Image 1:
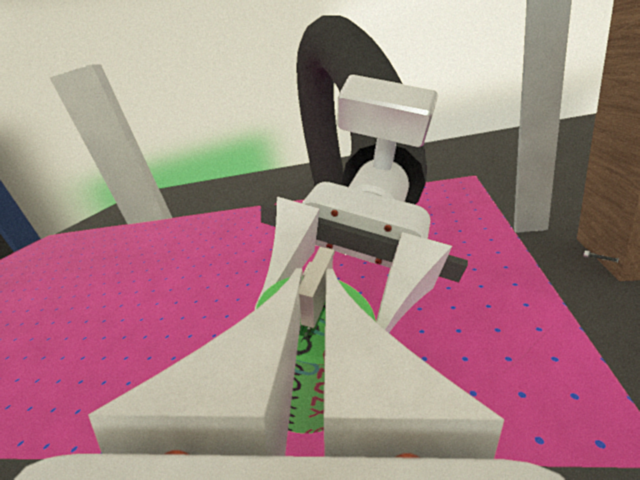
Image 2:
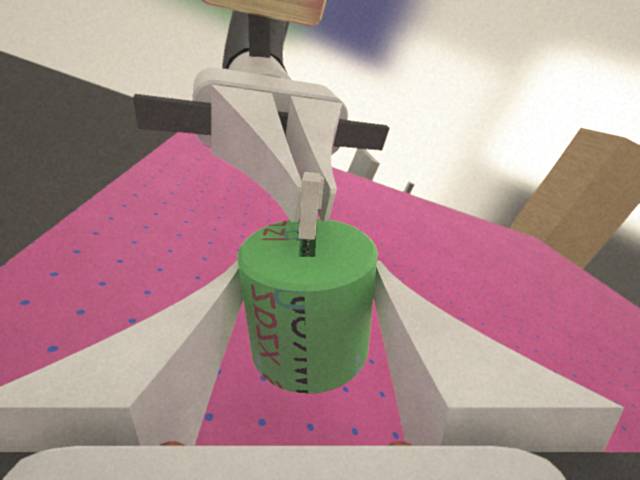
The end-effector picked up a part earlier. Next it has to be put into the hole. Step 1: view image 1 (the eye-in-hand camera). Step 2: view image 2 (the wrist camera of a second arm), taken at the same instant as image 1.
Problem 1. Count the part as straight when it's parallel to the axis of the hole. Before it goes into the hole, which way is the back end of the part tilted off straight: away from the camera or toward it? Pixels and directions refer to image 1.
The back end is tilted 9.2° toward the camera.
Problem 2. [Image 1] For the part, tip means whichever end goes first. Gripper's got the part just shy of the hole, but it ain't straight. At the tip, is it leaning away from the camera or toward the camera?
Away
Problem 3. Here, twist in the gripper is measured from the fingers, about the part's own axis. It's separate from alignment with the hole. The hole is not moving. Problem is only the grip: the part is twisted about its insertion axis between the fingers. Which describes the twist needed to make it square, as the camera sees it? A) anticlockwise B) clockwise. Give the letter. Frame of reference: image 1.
A
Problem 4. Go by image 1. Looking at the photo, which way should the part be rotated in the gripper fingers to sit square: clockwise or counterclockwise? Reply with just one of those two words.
counterclockwise
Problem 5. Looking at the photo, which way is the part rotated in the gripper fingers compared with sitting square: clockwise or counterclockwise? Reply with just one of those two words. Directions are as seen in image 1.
clockwise
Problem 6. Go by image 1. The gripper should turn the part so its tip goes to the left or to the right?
So the tip goes to the left.
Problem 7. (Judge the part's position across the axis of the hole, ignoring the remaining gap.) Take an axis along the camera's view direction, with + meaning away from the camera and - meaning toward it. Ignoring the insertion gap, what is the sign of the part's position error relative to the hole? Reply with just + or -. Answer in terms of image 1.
+
